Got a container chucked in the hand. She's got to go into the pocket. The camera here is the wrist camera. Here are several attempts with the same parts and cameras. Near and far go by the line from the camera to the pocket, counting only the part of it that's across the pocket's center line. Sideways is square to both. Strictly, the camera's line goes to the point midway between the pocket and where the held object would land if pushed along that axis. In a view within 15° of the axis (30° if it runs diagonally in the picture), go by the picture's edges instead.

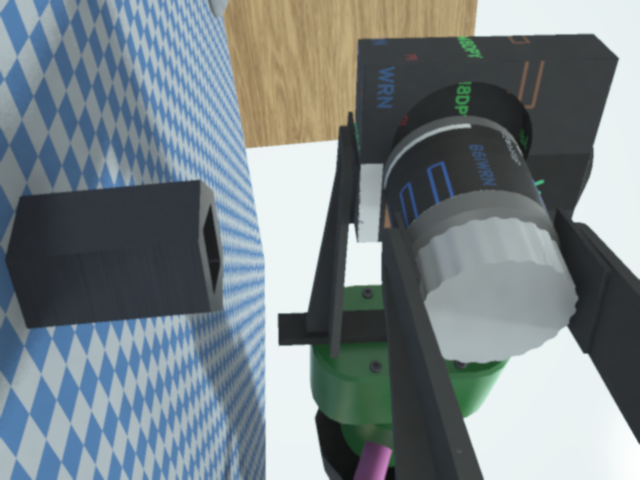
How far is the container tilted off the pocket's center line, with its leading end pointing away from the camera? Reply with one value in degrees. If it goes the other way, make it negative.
-6

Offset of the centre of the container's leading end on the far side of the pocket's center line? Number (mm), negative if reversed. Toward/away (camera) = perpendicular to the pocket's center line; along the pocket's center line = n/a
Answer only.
+3.2

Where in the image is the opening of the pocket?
(461, 148)

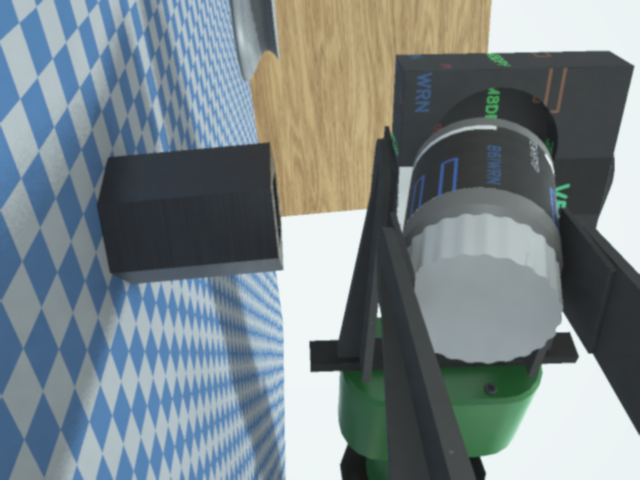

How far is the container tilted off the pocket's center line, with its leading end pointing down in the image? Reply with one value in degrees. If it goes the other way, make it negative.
-12

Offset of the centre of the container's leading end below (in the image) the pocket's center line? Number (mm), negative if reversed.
-0.2

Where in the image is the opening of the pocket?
(492, 151)

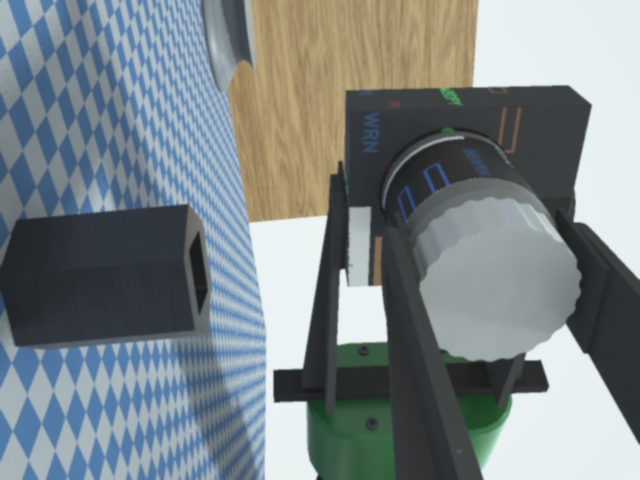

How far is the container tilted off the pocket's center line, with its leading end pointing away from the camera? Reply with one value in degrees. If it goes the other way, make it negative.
+1

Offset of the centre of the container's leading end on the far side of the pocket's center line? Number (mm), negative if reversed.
-0.2

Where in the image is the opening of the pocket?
(446, 191)

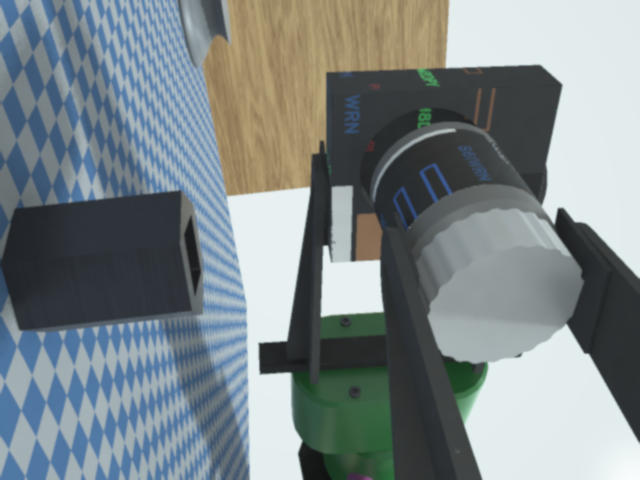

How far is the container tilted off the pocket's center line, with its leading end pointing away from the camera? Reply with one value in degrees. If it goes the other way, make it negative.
-7

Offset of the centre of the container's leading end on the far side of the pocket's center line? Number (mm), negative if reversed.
-2.6

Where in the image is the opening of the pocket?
(424, 169)
